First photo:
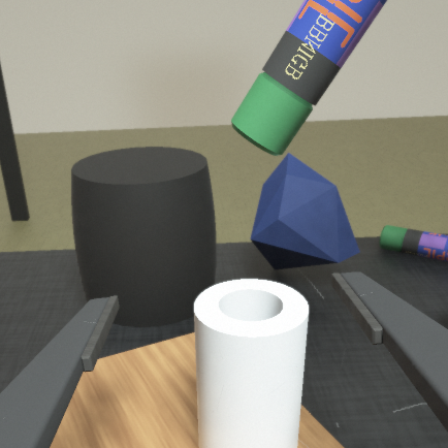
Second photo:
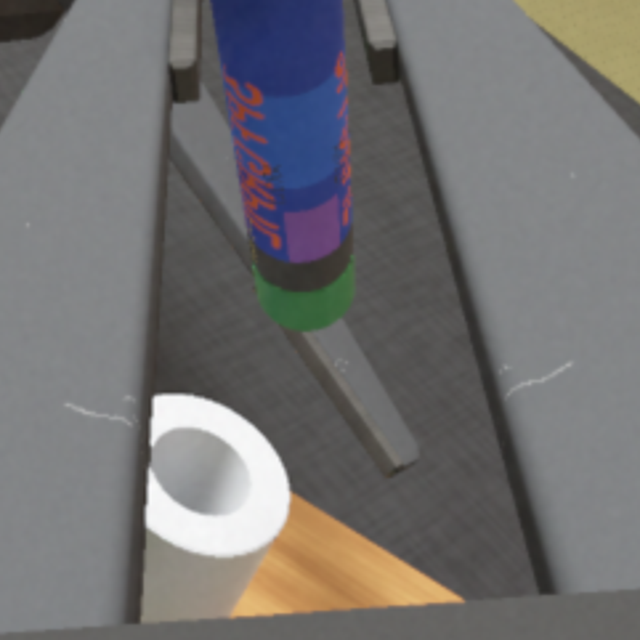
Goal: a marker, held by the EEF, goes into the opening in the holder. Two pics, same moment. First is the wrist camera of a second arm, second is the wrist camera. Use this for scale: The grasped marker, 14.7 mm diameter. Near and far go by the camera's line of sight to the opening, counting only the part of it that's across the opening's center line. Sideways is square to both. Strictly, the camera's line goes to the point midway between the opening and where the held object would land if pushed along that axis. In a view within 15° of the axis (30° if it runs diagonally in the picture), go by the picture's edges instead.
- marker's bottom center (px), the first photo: [254, 140]
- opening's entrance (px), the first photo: [250, 304]
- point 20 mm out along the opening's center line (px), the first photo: [252, 237]
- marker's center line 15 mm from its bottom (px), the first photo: [292, 82]
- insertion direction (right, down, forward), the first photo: [0.04, 0.87, 0.50]
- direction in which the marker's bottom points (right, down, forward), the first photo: [-0.51, 0.74, 0.43]
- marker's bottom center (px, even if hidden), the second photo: [305, 287]
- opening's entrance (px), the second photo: [200, 470]
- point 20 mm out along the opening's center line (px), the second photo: [243, 388]
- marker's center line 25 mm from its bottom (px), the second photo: [297, 206]
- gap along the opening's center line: 44.1 mm
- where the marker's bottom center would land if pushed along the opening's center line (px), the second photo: [205, 478]
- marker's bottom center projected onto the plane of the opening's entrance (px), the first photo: [251, 301]
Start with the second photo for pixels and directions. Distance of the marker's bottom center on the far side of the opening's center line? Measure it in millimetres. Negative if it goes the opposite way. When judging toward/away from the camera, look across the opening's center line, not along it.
-0.9
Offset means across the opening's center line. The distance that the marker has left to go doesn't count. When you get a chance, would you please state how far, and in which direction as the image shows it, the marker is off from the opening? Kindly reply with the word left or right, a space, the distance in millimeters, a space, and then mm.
right 1.3 mm
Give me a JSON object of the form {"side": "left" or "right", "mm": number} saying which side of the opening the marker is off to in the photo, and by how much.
{"side": "right", "mm": 1.3}
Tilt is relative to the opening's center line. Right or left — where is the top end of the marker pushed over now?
It is pushed over to the left.
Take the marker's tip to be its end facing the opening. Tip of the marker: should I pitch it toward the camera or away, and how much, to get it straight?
Toward, 30°
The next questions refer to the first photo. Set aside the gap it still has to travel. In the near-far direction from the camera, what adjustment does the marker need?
Move it nearer the camera.
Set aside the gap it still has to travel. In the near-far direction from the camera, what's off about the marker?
It's too far from the camera.
